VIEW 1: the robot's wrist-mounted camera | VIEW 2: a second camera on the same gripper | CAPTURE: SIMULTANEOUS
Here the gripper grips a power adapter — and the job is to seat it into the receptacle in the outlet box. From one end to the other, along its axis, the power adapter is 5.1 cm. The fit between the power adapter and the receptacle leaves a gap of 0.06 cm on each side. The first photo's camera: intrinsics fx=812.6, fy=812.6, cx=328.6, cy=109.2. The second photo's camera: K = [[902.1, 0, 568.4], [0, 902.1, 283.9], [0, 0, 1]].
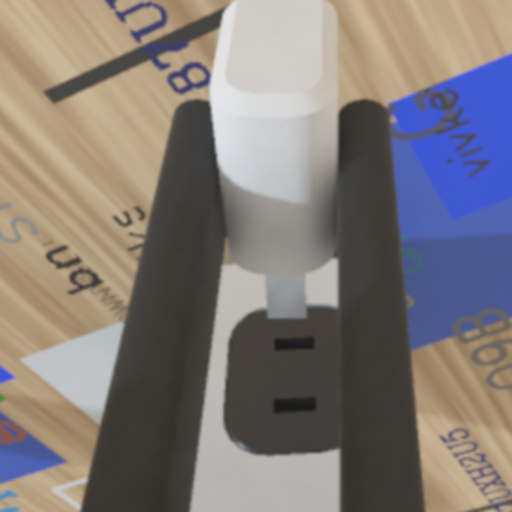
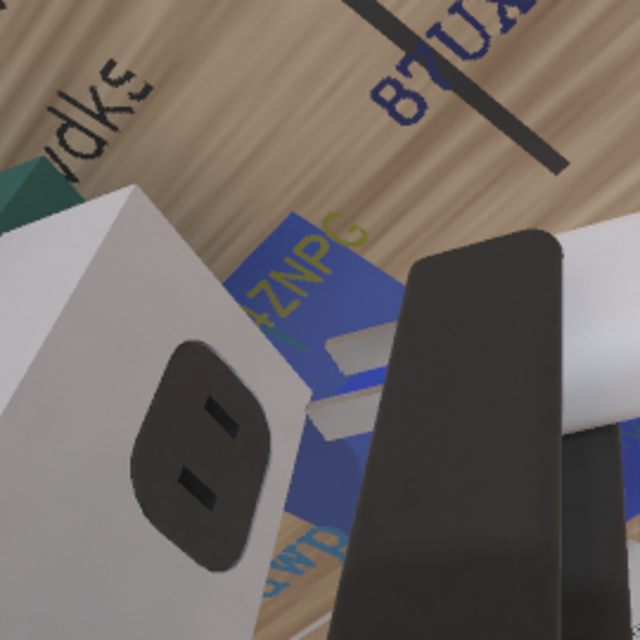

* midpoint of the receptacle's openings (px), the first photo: [294, 373]
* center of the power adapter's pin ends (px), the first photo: [288, 285]
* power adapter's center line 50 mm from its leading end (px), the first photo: [277, 44]
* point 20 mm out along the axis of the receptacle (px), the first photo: [286, 300]
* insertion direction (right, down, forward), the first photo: [0.04, 0.79, 0.61]
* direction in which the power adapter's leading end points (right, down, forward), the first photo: [0.00, 0.78, 0.63]
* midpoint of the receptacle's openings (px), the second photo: [210, 451]
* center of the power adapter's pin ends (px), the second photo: [324, 389]
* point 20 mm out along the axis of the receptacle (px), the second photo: [335, 414]
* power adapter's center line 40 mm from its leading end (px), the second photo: [594, 321]
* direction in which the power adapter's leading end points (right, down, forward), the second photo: [-0.95, 0.25, 0.20]
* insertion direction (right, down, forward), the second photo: [-0.93, 0.29, 0.21]
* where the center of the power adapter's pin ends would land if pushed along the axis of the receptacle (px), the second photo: [221, 421]
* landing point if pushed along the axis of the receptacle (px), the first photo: [295, 346]
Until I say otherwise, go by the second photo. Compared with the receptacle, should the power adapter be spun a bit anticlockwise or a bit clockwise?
anticlockwise
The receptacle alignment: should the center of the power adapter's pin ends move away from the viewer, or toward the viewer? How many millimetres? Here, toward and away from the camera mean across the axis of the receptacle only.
toward, 4.4 mm
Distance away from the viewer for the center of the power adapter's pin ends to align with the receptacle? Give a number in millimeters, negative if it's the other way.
-4.4
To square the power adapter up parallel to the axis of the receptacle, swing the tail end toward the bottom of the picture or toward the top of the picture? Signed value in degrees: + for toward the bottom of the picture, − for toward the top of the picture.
-3
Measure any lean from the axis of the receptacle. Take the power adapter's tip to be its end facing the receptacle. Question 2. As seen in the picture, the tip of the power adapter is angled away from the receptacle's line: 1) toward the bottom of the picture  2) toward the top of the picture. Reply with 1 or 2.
2
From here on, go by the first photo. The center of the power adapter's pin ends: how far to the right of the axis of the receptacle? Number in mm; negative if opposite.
0.7
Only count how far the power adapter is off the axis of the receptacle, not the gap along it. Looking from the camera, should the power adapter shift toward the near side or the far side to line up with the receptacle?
Near side
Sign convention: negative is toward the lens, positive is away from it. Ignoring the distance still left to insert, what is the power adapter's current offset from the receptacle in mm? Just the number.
5.7
